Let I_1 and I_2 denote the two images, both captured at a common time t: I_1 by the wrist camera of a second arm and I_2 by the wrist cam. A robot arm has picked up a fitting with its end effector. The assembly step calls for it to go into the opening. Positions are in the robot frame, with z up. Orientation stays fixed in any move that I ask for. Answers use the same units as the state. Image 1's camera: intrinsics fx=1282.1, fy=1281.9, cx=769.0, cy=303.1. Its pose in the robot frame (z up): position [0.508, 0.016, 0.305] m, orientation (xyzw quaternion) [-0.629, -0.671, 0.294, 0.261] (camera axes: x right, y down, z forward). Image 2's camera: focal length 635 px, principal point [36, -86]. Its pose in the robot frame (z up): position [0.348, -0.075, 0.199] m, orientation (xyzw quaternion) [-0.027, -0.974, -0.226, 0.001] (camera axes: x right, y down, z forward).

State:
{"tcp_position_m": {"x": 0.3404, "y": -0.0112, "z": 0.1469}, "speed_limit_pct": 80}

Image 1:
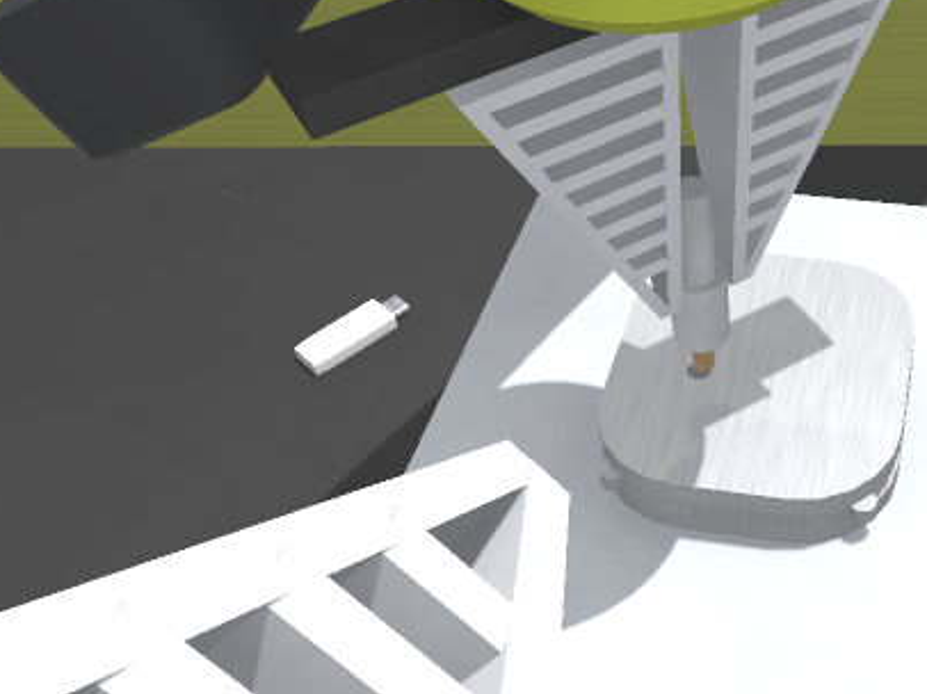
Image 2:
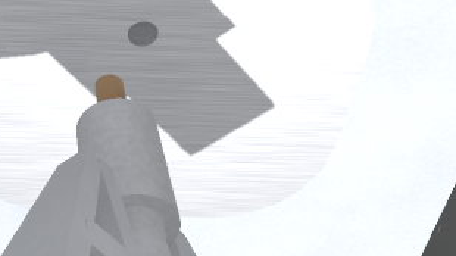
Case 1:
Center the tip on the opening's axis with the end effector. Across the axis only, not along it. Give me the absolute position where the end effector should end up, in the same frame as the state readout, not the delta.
{"x": 0.3340, "y": -0.0134, "z": 0.1469}
